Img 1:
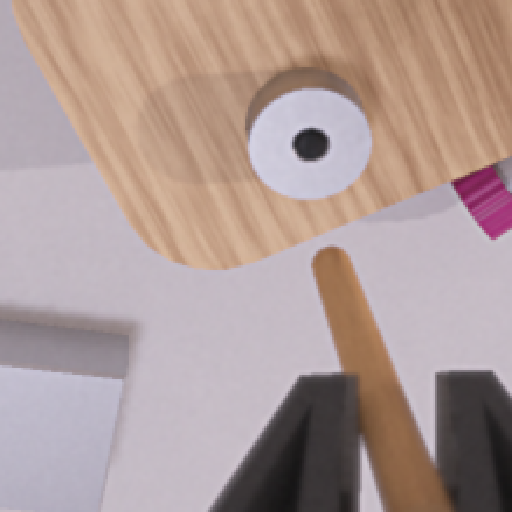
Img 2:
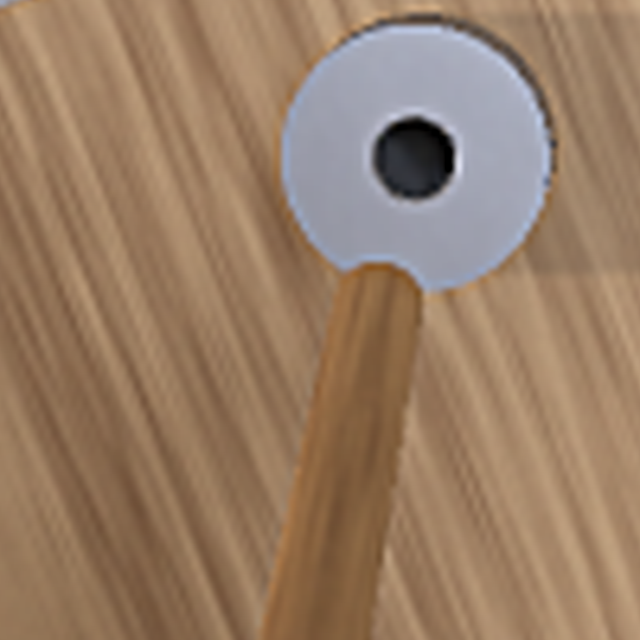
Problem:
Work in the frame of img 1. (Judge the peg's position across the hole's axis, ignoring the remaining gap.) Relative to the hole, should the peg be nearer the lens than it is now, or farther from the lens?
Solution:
Farther
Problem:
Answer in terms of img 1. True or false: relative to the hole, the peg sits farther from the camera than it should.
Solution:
False
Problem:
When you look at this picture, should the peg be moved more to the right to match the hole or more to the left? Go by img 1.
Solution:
right
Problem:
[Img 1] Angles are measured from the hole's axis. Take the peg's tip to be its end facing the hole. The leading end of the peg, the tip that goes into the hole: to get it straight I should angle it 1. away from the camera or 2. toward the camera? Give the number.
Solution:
2
